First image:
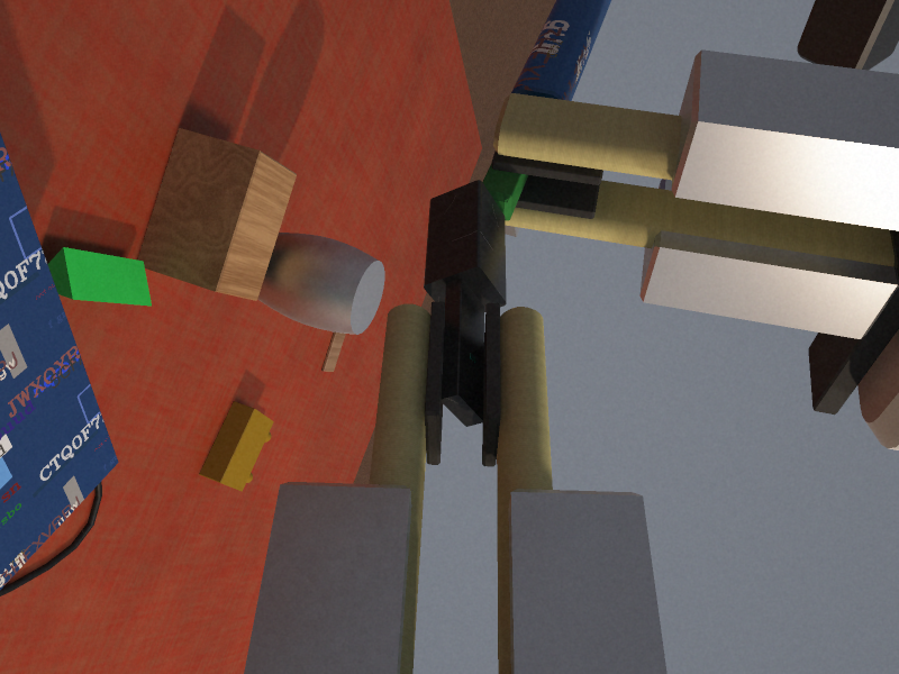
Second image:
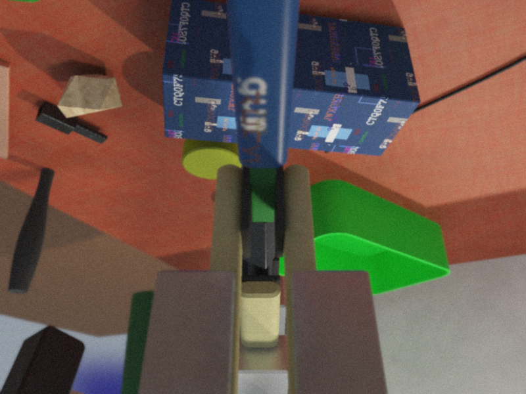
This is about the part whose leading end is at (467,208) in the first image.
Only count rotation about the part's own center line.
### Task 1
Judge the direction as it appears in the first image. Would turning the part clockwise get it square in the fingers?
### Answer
yes

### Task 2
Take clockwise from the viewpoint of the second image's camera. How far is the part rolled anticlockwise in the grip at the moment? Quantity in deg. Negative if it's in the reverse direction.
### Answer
-29

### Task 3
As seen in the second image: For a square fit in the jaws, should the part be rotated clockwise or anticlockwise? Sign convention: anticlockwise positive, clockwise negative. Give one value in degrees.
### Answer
+29

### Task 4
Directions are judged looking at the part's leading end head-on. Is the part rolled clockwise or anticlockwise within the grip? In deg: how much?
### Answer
29 degrees clockwise
